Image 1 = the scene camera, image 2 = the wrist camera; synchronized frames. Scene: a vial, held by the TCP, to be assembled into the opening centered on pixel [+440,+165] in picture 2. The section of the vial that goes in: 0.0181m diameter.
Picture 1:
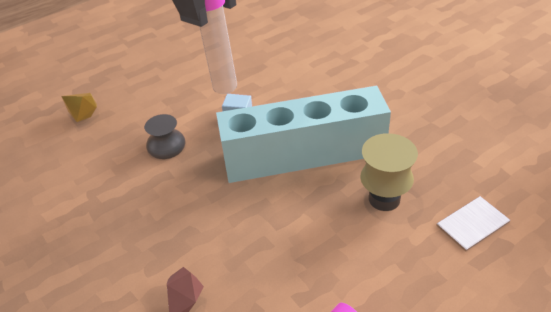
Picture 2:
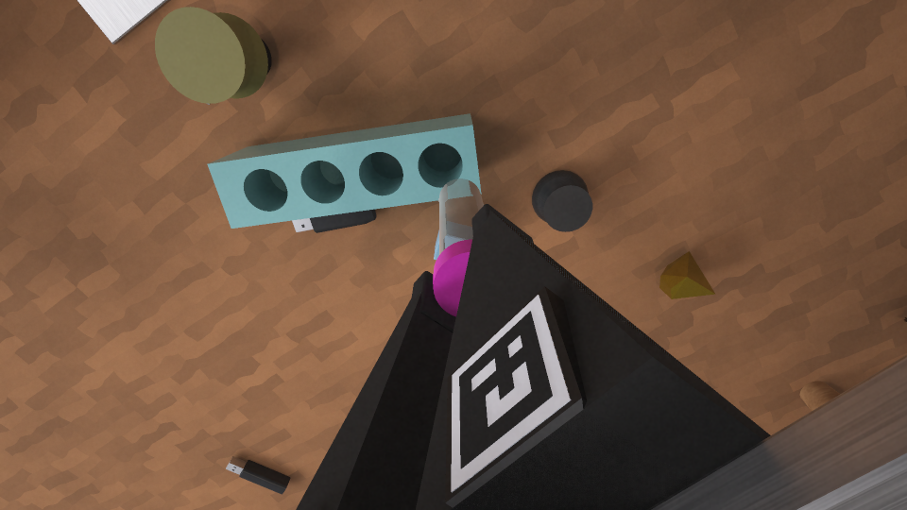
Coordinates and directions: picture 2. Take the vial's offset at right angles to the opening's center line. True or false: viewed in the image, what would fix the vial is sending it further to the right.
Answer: False

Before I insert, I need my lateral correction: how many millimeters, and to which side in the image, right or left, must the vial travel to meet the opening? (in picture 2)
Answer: 9 mm, left

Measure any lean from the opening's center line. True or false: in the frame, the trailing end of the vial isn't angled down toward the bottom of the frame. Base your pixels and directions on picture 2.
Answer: False

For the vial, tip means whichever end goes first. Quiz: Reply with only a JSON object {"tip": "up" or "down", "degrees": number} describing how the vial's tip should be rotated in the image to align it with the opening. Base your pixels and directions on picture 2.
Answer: {"tip": "down", "degrees": 2.1}

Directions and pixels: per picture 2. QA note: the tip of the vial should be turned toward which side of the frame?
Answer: Right

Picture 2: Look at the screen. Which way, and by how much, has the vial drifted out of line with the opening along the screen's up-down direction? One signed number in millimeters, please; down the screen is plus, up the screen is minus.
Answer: +8 mm

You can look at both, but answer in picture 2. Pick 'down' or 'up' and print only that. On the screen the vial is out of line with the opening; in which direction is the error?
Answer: down

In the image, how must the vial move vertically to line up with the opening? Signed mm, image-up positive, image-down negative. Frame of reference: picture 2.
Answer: +8 mm
